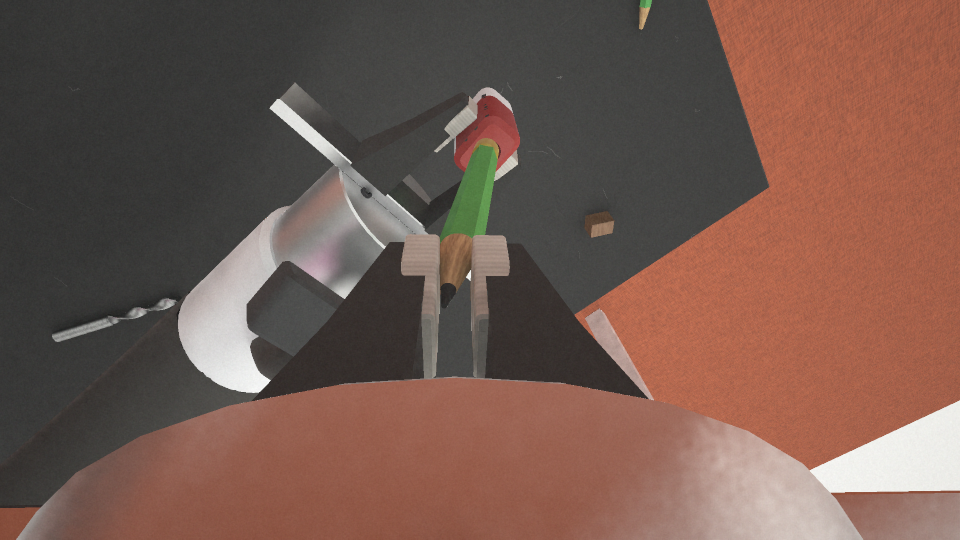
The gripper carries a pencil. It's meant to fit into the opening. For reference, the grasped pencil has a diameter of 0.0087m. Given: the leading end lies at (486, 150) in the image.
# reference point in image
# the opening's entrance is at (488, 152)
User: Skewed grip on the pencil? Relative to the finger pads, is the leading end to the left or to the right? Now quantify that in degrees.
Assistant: 7 degrees right
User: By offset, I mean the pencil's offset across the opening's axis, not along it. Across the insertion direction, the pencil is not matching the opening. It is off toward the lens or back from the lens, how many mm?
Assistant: Toward the lens, 4.6 mm.
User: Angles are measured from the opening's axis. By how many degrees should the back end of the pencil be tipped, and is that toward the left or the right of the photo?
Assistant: 5°, toward the right.
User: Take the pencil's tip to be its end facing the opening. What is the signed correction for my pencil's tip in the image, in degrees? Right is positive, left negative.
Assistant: -5°
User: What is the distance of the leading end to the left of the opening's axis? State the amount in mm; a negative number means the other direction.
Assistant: 0.6
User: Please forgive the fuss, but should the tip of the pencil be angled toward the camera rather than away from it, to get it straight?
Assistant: Yes
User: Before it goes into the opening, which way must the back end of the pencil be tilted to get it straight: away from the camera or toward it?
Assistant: The back end must be tilted 11° away from the camera.
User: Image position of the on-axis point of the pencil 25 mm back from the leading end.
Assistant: (481, 168)
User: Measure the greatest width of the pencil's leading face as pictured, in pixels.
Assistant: 19
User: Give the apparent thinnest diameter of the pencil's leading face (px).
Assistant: 19
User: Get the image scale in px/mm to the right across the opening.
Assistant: 2.7
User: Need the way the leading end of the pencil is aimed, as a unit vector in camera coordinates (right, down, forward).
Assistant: [0.07, -0.45, 0.89]
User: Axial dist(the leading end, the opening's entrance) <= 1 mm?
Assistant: No
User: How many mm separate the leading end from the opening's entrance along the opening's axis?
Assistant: 9.2 mm
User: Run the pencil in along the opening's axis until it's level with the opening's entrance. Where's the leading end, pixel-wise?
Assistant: (485, 140)
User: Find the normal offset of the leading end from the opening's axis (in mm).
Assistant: 4.6
